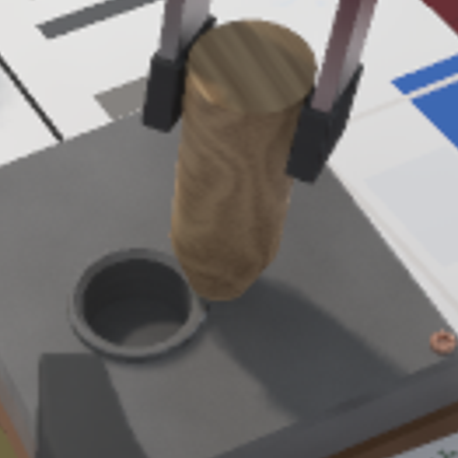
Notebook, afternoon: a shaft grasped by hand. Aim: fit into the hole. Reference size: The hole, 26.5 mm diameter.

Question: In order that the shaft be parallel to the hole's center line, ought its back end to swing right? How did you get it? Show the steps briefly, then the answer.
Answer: Tip at (218, 276)
50 mm back along its center line: (242, 130)
If it were straight, that would be at (228, 126)
The difference has a component of 13.8 px right
At about 4.92 px/mm, that's 13.8 / 4.92 = 2.8 mm
Its back end leans asin(2.8 / 50) = 3° that way, so its tip points left
Final answer: No
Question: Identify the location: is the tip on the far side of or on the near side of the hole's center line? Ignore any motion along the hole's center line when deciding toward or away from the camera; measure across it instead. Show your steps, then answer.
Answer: Tip at (218, 276), hole at (136, 297)
Gap along the axis ≈ 0.6 mm
Pushed straight in, it lands at (218, 277)
Its miss has a component of 20.5 px to the far side
Scale that way ≈ 3.35 px/mm
Offset = 20.5 / 3.35 = 6.1 mm
Final answer: Far side
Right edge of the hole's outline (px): (192, 298)
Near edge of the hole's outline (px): (134, 343)
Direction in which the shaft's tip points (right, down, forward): [0.05, 0.48, 0.88]
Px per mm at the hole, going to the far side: 3.4
